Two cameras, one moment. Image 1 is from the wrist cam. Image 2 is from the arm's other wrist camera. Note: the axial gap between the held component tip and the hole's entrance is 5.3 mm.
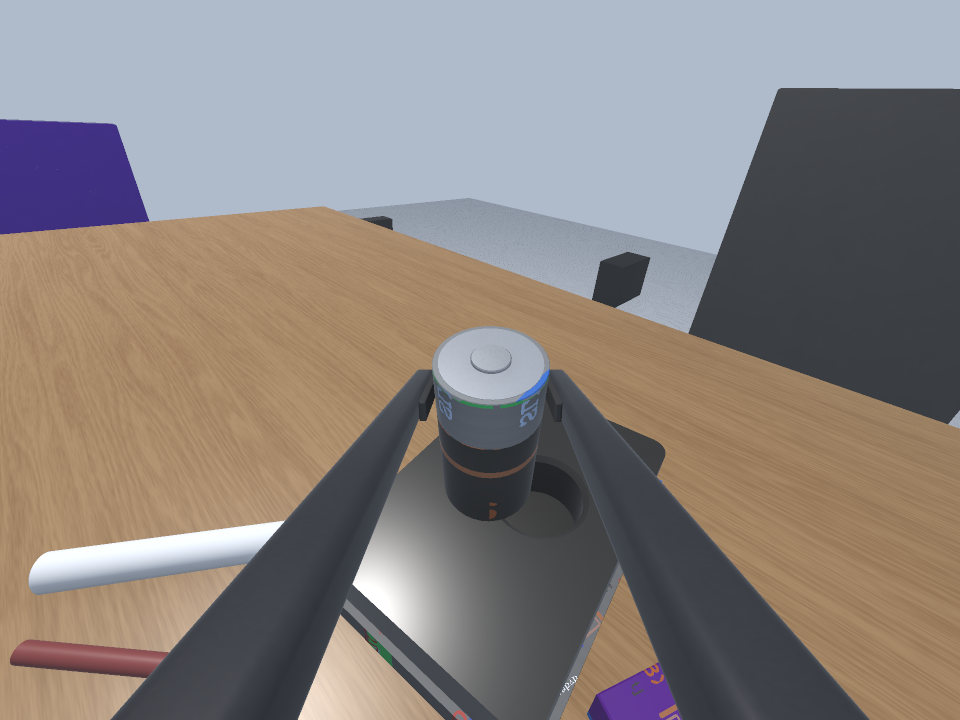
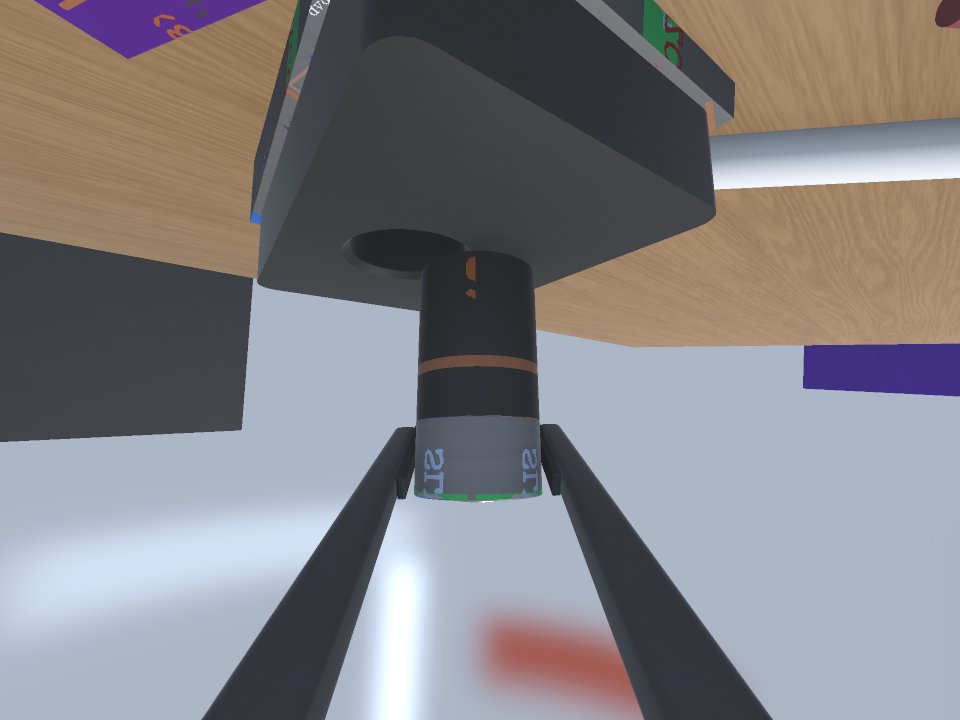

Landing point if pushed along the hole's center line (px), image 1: [487, 488]
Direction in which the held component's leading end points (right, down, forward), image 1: [0.00, 0.75, 0.67]

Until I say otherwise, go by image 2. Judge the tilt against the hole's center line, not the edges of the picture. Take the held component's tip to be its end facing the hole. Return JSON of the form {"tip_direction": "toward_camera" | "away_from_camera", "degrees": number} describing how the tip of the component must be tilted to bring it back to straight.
{"tip_direction": "toward_camera", "degrees": 5}

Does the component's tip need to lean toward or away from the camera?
It needs to lean toward the camera.

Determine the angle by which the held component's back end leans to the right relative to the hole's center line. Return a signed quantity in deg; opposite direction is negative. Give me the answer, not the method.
-1
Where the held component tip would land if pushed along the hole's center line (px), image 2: [477, 259]

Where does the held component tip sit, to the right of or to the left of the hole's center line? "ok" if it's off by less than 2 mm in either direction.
Right
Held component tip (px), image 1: [487, 479]
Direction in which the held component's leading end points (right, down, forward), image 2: [0.00, -0.97, 0.23]
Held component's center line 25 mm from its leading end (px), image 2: [477, 359]
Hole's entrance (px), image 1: [539, 493]
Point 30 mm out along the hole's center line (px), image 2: [408, 360]
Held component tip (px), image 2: [477, 276]
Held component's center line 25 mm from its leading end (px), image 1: [488, 439]
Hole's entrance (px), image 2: [409, 258]

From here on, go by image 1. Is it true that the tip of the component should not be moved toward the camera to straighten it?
No

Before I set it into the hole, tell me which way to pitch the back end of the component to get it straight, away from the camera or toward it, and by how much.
Away from the camera by 5°
